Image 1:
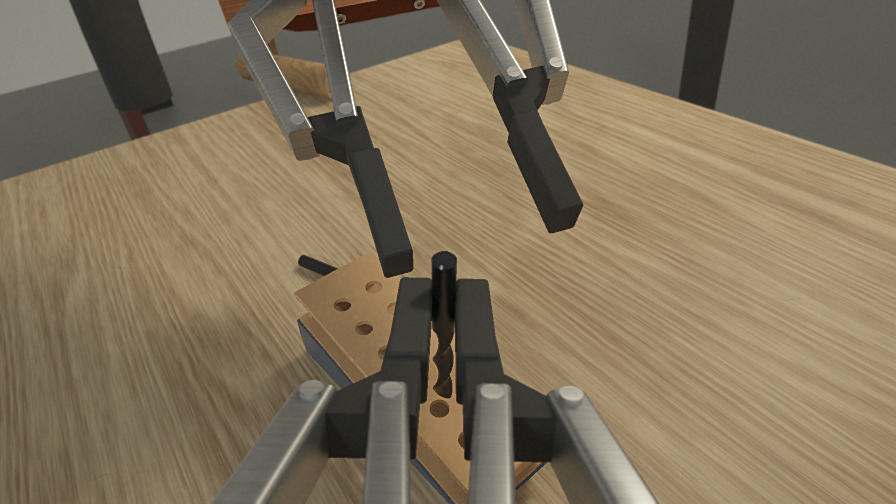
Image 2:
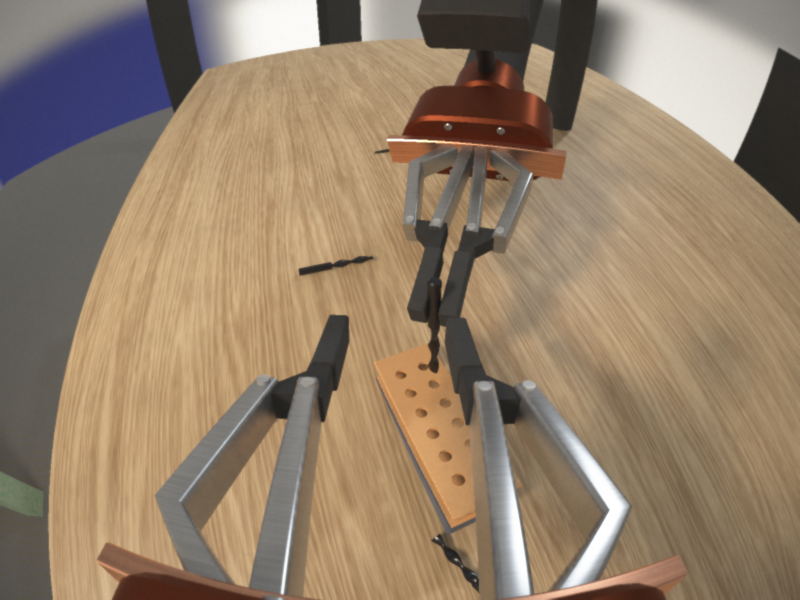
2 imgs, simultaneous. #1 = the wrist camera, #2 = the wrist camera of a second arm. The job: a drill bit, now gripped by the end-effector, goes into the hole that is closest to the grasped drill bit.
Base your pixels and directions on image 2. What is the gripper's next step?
Move the drill bit 0.0006 m right and 0.0013 m to the near side. Then guide it straight in.
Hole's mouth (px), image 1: [439, 408]
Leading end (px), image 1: [442, 392]
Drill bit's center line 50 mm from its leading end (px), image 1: [443, 293]
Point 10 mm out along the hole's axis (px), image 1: [439, 392]
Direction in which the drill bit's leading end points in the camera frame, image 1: [-0.01, 0.70, 0.71]
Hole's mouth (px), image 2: [434, 383]
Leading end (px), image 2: [433, 370]
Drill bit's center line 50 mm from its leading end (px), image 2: [434, 303]
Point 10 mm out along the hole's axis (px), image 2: [434, 373]
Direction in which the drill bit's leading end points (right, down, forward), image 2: [0.05, 0.77, 0.64]
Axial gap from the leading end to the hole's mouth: 0.0116 m
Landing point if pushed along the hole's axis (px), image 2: [433, 382]
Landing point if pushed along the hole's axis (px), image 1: [442, 411]
